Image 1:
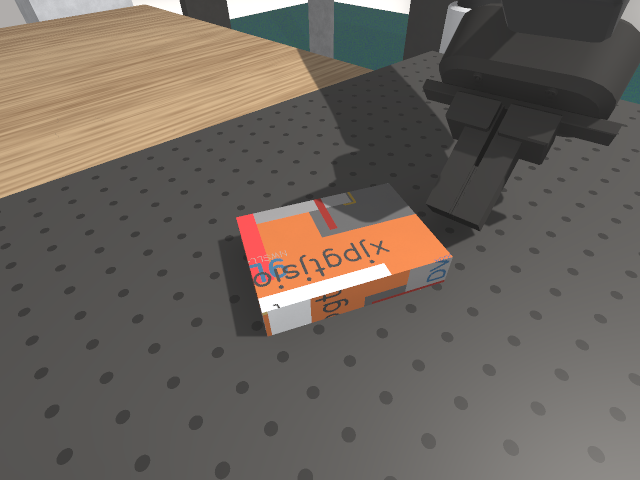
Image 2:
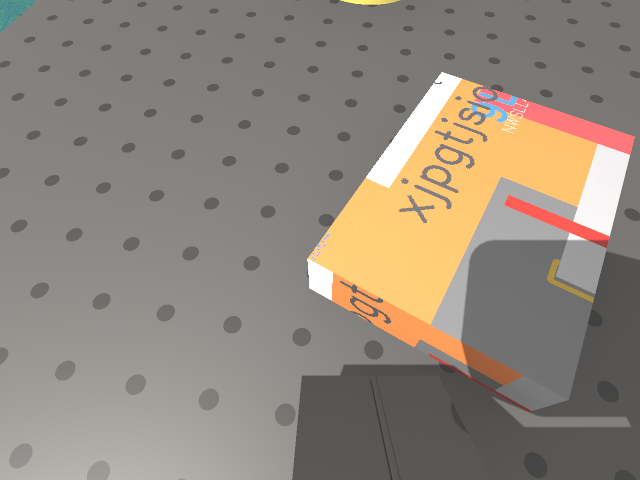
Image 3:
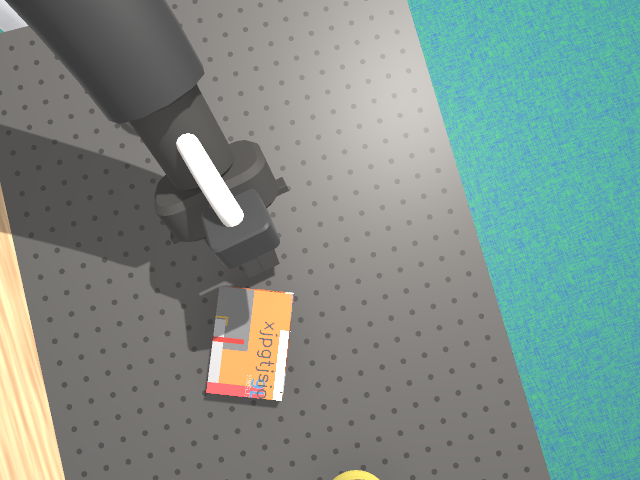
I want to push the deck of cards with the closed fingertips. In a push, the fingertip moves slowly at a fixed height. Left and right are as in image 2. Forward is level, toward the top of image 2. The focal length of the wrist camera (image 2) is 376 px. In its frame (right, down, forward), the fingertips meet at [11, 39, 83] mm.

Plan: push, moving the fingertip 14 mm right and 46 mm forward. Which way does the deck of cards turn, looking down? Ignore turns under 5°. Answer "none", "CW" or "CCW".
CW
